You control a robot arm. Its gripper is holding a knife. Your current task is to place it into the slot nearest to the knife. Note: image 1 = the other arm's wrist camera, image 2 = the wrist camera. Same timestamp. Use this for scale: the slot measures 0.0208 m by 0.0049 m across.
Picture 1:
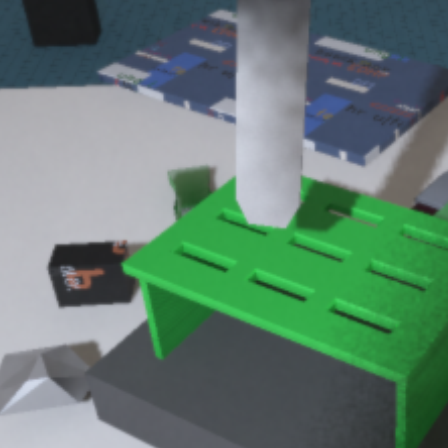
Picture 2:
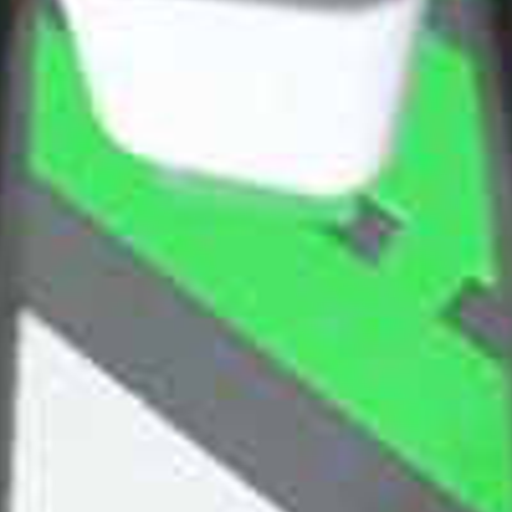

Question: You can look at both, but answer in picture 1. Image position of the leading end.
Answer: (267, 225)

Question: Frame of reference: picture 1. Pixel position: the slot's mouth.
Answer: (279, 284)

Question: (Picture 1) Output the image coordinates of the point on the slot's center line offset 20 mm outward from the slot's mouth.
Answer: (274, 231)

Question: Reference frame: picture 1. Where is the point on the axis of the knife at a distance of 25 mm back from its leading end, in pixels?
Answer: (269, 145)

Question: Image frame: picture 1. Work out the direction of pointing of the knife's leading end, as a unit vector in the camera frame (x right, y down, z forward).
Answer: [-0.10, 0.83, 0.55]

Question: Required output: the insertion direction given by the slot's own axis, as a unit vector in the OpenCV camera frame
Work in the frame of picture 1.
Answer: [0.00, 0.80, 0.60]

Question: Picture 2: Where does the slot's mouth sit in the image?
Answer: (303, 176)

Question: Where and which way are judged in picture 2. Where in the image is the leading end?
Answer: (257, 204)

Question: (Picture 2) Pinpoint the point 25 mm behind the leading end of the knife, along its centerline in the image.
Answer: (256, 165)

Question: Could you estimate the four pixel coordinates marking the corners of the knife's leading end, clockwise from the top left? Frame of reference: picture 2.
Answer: (202, 187), (314, 211), (312, 221), (200, 197)

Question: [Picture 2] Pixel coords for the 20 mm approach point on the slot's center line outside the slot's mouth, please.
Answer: (282, 157)

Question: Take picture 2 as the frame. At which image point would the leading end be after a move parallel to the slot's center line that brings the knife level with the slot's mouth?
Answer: (287, 225)

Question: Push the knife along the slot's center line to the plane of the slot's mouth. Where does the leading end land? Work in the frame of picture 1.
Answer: (274, 295)

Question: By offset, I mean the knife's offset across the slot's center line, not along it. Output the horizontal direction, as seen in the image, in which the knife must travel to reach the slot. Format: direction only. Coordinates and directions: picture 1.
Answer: right

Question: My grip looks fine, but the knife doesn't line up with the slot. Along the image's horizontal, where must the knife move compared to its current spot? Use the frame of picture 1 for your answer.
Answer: To the right of it.

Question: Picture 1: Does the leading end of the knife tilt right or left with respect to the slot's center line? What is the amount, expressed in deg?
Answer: 6.3° left

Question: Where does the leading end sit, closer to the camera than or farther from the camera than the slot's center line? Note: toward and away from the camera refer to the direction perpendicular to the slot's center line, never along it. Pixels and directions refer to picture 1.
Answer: closer

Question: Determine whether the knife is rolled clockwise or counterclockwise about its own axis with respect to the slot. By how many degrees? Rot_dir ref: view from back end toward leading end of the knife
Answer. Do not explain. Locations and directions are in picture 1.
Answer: 24.4° counterclockwise

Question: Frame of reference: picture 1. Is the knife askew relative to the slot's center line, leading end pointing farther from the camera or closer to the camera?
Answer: closer

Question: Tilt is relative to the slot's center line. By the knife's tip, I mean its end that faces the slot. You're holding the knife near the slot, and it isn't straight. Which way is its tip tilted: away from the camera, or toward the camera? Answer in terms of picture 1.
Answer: toward

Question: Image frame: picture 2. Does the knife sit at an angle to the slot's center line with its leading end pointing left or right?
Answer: left

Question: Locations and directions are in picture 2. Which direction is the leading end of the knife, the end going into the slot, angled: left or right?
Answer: left
